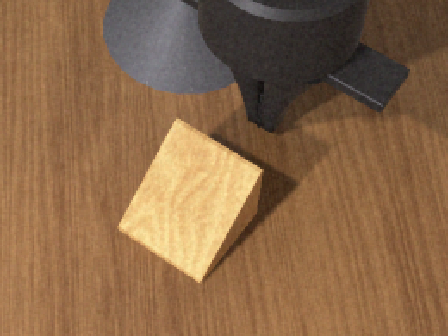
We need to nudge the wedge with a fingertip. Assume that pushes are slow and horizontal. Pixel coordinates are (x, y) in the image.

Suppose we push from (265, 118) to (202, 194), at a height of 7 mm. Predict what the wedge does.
It slides along with almost no turn.
